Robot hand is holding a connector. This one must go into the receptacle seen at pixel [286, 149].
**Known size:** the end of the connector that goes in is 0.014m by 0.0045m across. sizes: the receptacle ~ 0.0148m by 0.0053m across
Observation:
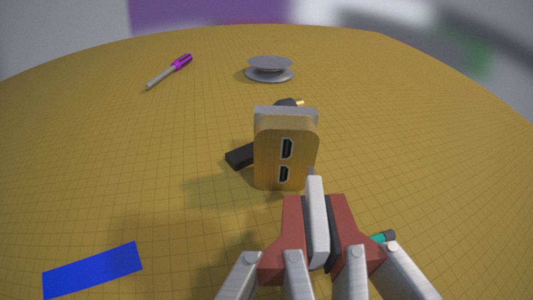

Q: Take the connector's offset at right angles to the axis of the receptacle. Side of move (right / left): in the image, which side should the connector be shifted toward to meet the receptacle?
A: Left
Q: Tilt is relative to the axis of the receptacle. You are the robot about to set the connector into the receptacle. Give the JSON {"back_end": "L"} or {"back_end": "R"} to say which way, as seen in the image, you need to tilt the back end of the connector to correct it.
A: {"back_end": "R"}
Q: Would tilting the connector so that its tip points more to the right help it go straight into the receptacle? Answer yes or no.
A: no
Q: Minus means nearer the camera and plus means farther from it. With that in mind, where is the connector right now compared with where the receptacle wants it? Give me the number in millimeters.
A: +3 mm
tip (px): (310, 175)
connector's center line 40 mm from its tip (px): (316, 242)
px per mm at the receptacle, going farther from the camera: 1.3
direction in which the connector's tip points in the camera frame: [0.05, -0.62, 0.78]
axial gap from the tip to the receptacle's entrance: 21 mm
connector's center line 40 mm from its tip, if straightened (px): (321, 242)
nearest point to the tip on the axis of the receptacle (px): (289, 174)
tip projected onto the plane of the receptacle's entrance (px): (305, 150)
